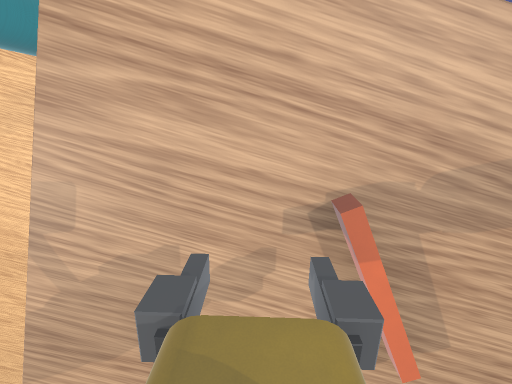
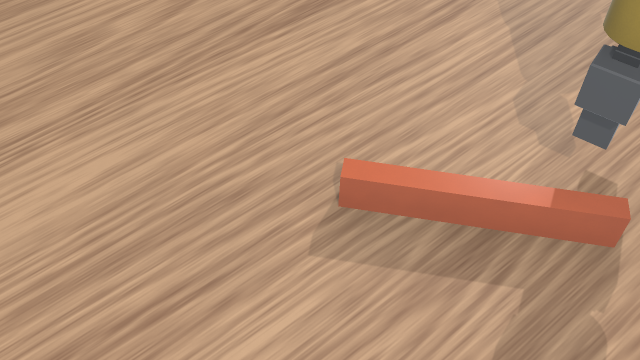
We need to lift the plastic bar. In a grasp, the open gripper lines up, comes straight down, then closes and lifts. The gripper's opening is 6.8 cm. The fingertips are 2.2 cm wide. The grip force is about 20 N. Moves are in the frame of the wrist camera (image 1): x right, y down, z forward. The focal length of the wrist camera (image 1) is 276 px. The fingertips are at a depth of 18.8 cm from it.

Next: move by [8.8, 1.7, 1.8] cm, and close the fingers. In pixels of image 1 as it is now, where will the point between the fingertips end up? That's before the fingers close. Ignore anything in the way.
[377, 285]

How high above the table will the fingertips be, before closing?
3.3 cm

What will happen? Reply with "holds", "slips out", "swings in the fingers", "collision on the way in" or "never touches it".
never touches it
